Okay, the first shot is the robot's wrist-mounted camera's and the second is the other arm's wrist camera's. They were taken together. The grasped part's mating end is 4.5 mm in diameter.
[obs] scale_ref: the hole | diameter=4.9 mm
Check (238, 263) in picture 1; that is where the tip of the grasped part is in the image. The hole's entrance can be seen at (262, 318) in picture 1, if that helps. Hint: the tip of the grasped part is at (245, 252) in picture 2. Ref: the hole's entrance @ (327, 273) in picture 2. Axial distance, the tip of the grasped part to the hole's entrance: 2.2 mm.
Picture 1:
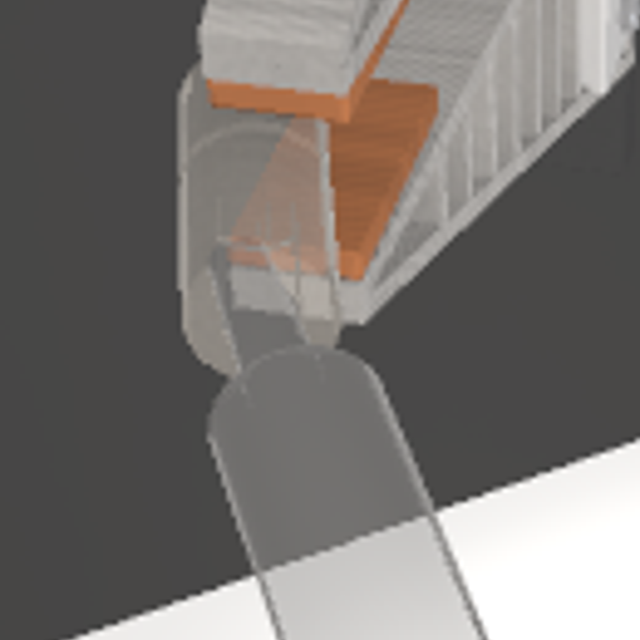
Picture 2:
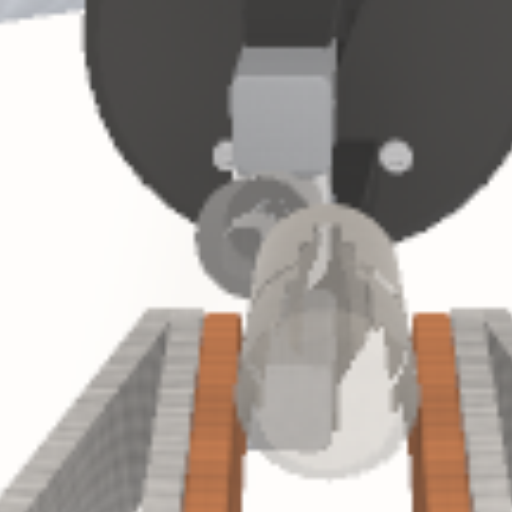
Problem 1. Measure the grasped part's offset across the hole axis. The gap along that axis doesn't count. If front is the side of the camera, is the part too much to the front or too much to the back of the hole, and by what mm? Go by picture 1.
Too much to the front, 5.5 mm.
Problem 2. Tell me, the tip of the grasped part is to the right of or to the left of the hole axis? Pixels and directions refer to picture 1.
left
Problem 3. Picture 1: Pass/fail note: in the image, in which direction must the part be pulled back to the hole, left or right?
Right
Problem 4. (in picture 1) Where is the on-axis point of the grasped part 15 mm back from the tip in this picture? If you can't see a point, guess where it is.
(299, 422)
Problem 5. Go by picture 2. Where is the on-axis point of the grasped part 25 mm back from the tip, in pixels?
(263, 230)
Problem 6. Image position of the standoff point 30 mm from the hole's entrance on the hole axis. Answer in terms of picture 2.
(327, 176)
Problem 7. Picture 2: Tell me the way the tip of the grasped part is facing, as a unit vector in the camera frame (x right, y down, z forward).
[-0.01, -0.04, -1.00]
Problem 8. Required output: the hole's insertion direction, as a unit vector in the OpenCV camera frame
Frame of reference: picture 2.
[0.00, 0.15, -0.99]
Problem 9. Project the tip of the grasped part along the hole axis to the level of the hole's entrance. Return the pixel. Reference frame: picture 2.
(243, 261)
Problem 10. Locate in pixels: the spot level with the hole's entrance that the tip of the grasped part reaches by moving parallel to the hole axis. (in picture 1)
(237, 241)
